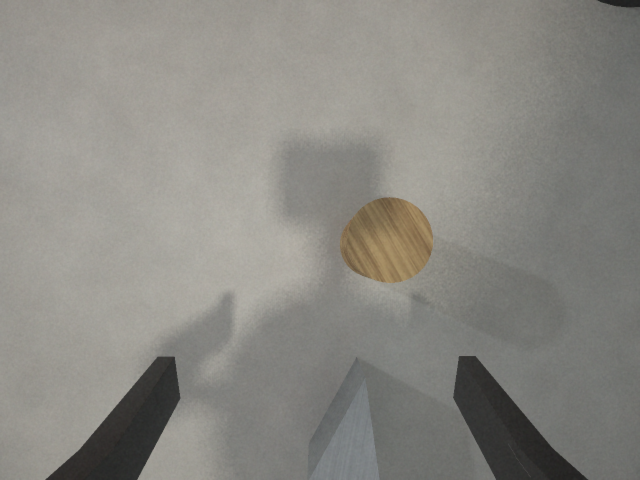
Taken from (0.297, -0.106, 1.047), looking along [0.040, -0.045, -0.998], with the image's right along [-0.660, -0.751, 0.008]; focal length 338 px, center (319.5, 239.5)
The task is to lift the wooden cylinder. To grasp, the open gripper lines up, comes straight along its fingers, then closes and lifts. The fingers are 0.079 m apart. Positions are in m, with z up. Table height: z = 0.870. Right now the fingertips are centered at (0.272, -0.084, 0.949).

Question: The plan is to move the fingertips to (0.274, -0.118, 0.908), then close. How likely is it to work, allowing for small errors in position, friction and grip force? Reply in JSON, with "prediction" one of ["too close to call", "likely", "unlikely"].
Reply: {"prediction": "unlikely"}

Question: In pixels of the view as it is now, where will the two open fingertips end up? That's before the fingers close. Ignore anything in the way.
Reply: (280, 284) and (473, 284)

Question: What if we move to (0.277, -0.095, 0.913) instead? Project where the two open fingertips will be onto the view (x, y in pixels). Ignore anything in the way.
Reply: (229, 317) and (431, 317)

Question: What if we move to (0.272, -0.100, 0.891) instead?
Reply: (256, 310) and (429, 310)

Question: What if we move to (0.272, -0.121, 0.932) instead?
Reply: (282, 286) and (515, 286)
